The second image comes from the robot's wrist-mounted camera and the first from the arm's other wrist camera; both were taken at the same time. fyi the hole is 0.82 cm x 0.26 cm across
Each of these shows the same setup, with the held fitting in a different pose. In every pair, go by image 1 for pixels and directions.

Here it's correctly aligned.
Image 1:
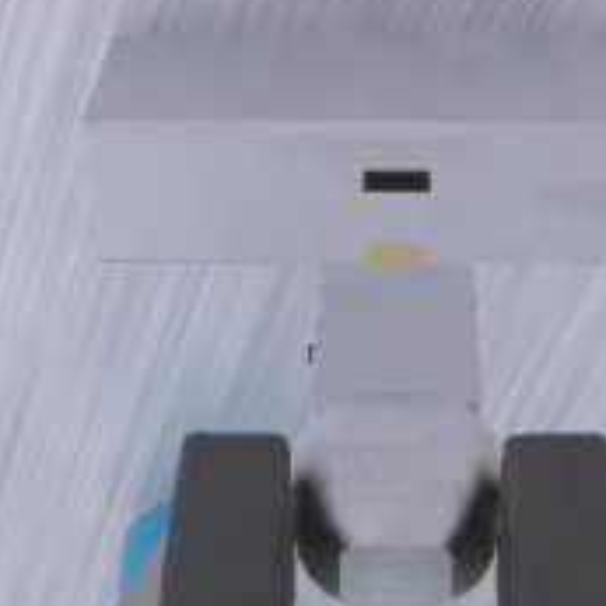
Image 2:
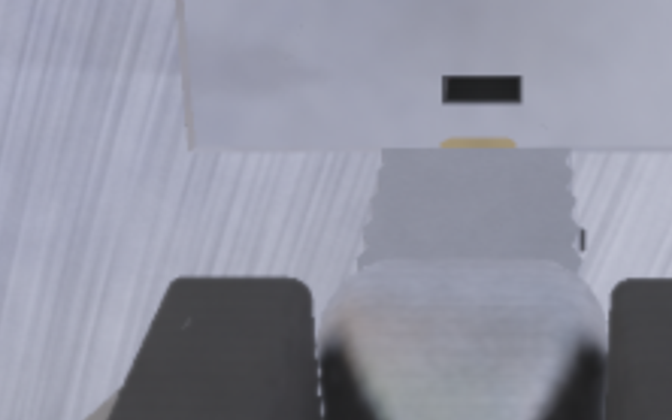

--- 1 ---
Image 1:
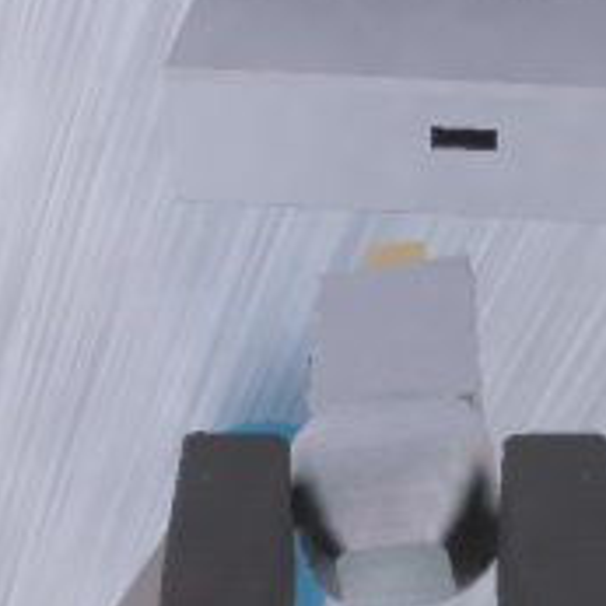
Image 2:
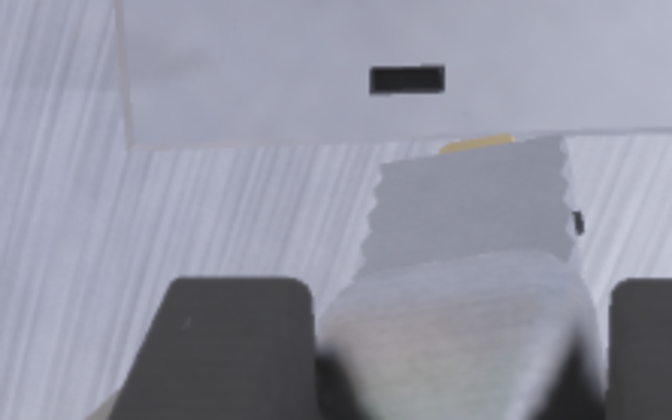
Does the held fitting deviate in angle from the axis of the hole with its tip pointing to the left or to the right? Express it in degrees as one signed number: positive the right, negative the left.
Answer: -5

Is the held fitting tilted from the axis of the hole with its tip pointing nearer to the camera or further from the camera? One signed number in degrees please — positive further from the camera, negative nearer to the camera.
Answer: 4
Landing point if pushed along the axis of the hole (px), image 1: (414, 136)

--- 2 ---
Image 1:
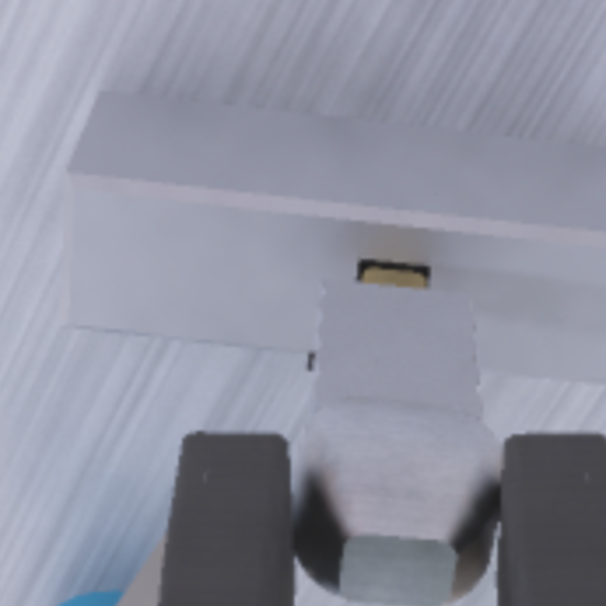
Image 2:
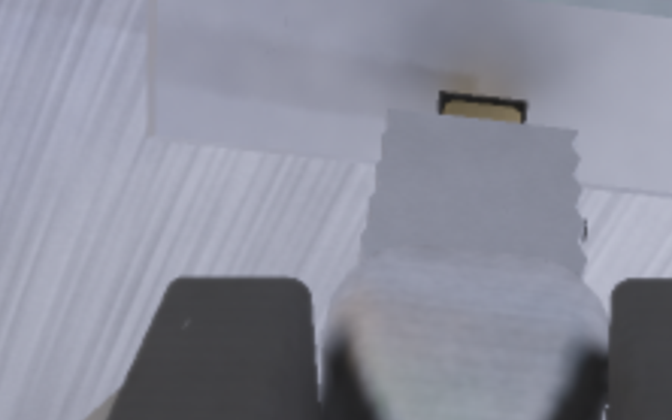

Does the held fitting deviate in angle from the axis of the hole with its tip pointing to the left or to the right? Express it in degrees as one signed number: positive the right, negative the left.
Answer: 0

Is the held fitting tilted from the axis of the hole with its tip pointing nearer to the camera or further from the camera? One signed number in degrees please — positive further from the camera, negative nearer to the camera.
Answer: 0
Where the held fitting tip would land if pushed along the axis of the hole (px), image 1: (393, 275)
